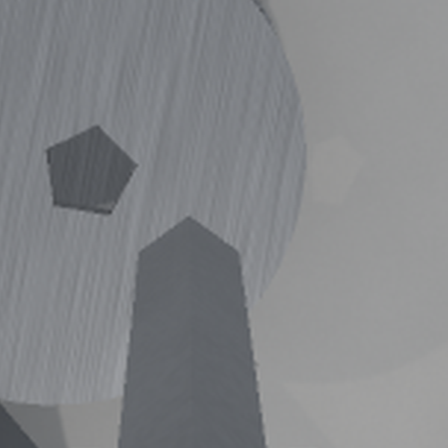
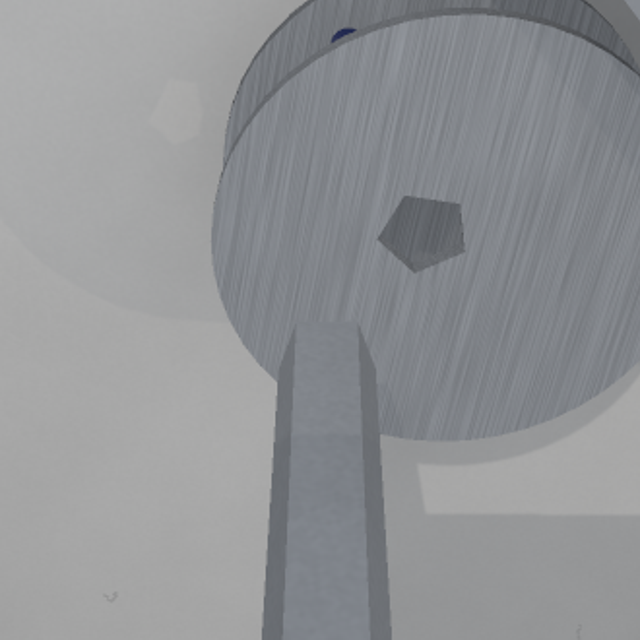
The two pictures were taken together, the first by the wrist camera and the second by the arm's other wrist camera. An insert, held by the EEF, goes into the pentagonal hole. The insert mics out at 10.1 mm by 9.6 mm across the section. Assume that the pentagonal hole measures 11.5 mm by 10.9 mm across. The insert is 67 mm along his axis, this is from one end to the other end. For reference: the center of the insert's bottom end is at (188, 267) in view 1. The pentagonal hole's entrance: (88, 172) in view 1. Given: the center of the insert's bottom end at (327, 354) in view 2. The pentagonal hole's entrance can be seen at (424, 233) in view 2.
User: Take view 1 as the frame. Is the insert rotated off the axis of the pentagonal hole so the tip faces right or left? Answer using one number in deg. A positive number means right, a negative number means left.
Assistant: -1

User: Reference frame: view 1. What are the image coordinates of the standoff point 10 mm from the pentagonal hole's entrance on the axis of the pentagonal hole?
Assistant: (81, 194)

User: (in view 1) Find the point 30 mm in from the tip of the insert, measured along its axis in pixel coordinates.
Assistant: (190, 398)

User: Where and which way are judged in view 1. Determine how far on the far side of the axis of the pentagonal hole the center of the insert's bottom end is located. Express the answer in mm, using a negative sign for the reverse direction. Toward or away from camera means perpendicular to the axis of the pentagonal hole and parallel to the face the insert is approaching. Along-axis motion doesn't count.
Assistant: 0.1

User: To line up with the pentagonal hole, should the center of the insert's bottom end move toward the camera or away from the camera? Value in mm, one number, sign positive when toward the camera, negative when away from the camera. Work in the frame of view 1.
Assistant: 0.1

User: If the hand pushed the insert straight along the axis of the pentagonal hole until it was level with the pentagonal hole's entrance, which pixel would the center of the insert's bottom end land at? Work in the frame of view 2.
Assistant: (325, 219)

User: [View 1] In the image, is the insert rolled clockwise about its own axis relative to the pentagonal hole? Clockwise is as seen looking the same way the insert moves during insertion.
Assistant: no

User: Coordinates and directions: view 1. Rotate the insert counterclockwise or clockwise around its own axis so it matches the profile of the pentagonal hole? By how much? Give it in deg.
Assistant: clockwise, 10°

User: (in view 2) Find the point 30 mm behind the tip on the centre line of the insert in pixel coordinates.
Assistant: (326, 572)

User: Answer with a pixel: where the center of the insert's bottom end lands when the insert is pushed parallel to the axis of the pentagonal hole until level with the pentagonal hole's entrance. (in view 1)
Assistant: (189, 189)

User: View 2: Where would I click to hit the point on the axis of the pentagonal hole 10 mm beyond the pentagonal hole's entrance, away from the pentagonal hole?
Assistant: (431, 275)

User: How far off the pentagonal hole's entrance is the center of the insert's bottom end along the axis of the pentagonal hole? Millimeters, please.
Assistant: 28.8 mm
